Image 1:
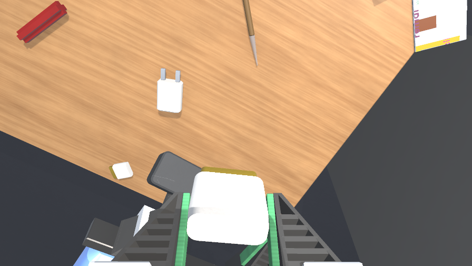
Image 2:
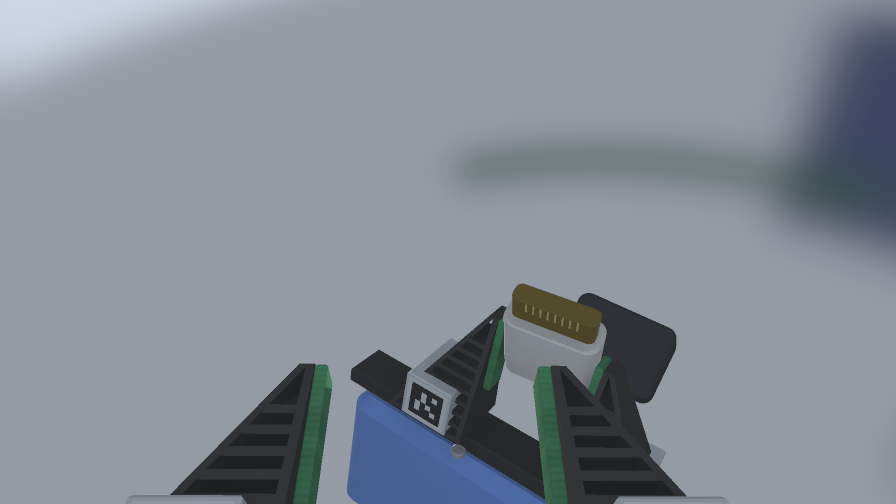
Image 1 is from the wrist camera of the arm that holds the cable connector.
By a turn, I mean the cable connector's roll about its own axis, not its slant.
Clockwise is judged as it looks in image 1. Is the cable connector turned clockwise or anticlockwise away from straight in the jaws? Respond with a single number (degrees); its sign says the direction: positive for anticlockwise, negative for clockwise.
-6
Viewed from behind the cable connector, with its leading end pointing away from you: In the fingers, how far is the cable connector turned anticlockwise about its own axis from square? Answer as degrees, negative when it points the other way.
-6
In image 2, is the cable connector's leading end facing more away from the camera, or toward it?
Toward
